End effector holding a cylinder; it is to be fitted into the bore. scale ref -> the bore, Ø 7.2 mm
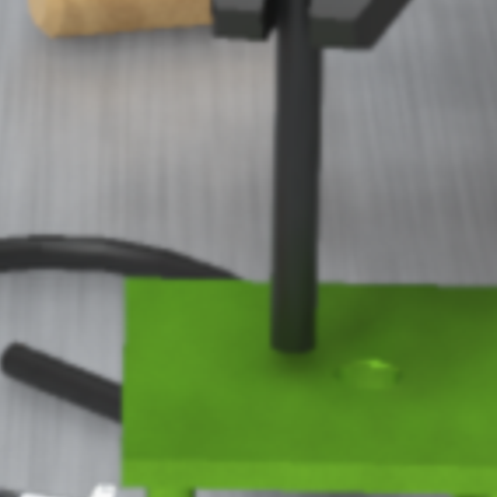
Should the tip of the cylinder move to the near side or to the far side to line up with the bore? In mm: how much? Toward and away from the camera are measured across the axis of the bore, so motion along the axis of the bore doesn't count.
Near side, 4.4 mm
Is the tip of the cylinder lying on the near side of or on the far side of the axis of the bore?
Far side
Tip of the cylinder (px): x=292, y=344
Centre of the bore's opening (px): x=368, y=375
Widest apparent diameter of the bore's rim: 66 px
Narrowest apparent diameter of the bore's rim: 25 px
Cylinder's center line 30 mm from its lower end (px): x=299, y=83
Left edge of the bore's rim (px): x=335, y=373
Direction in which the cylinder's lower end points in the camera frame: [0.01, 0.90, 0.43]
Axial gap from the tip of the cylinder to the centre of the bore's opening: 1.4 mm
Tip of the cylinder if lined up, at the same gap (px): x=369, y=363
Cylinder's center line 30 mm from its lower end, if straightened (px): x=303, y=83
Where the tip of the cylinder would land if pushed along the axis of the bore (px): x=292, y=356
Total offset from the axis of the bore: 9.5 mm
